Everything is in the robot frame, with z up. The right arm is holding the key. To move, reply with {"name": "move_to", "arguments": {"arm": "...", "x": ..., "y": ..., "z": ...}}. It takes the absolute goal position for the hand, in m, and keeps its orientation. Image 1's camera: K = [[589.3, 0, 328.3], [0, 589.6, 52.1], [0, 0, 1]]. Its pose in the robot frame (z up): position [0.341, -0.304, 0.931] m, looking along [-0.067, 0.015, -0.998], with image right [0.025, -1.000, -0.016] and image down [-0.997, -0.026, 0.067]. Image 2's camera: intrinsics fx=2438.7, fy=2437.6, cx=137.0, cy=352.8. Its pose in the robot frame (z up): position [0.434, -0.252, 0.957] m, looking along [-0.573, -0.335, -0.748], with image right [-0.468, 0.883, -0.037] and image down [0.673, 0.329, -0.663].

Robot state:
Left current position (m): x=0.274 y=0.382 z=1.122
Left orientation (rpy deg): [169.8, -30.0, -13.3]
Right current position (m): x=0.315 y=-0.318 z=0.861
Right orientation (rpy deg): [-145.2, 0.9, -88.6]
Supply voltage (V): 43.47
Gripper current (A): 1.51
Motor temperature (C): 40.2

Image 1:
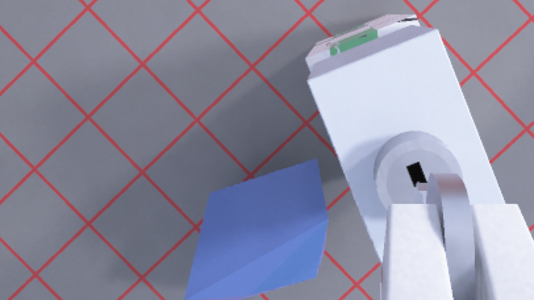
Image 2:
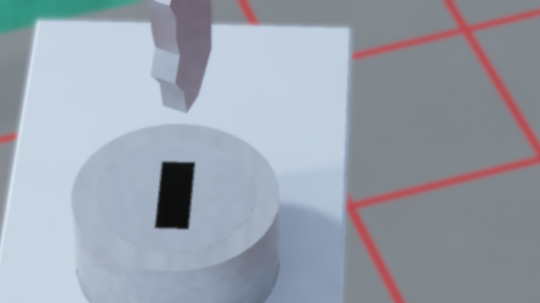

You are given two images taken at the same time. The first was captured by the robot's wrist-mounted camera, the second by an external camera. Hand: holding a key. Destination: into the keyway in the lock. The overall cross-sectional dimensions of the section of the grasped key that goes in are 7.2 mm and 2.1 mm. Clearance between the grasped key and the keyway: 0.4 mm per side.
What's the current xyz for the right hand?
x=0.315 y=-0.318 z=0.861

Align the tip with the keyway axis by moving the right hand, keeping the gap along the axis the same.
{"name": "move_to", "arguments": {"arm": "right", "x": 0.313, "y": -0.320, "z": 0.861}}

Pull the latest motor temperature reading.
40.2 C

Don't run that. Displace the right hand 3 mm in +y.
{"name": "move_to", "arguments": {"arm": "right", "x": 0.315, "y": -0.315, "z": 0.861}}
